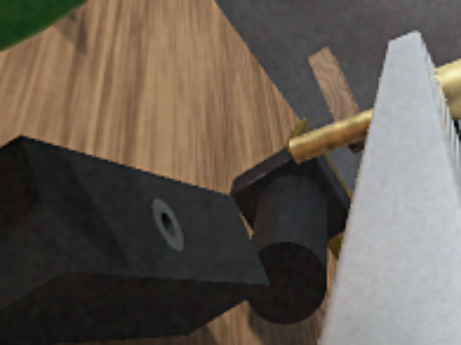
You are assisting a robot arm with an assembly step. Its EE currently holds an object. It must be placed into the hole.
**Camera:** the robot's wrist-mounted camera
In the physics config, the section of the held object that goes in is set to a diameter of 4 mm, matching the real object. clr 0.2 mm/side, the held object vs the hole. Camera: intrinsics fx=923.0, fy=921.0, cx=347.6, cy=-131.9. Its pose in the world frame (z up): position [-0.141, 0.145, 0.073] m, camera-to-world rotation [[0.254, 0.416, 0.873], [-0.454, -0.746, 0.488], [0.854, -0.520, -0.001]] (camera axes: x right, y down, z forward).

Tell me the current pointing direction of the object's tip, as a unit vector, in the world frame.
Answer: [0.05, 0.20, -0.98]
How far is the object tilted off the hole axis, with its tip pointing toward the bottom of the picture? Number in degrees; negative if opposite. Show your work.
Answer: Tip at (291, 152)
20 mm back along its center line: (404, 110)
If it were straight, that would be at (395, 88)
The difference has a component of 22.1 px toward the bottom of the picture
At about 6.35 px/mm, that's 22.1 / 6.35 = 3.5 mm
Its back end leans asin(3.5 / 20) = 10° that way, so its tip points toward the top of the picture
Answer: -10
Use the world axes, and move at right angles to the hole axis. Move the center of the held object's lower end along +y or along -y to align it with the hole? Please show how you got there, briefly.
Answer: Move toward the bottom of the picture ≈ -0.4 mm, along [0.28, -0.96, 0.00]
Move to the far side ≈ 1.1 mm, along [0.96, 0.28, 0.00]
y: -0.4 × -0.96 + 1.1 × 0.28 = 0.7 mm
Answer: +y
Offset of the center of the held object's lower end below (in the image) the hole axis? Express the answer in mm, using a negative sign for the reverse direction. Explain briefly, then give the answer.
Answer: Tip at (291, 152), hole at (167, 224)
Gap along the axis ≈ 23.8 mm
Pushed straight in, it lands at (166, 228)
Its miss has a component of 2.6 px toward the bottom of the picture
Scale that way ≈ 6.26 px/mm
Offset = 2.6 / 6.26 = 0.4 mm
Answer: 0.4
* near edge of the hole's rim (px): (163, 227)
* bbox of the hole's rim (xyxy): [160, 212, 175, 236]
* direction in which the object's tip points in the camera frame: [-0.91, 0.38, 0.14]
